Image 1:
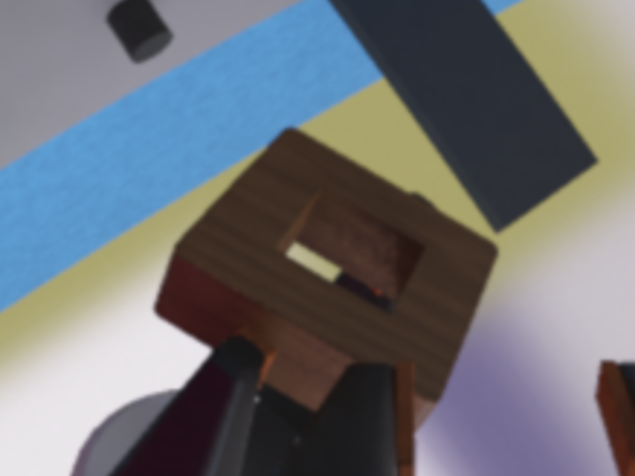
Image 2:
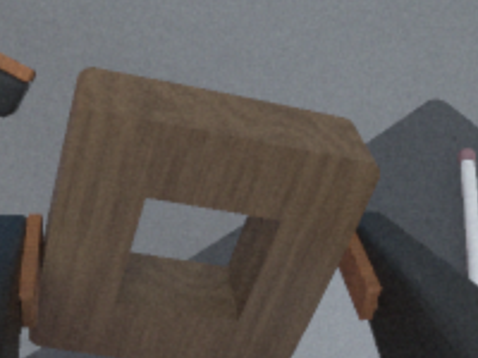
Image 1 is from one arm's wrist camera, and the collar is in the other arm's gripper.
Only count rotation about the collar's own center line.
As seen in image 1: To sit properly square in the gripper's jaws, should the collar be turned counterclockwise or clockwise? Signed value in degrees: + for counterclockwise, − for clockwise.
-12
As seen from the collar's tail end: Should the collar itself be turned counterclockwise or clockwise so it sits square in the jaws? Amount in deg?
12° counterclockwise
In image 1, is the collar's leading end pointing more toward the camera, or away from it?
toward
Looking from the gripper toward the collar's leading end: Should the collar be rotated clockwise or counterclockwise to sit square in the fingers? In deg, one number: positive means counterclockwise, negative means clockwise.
+12
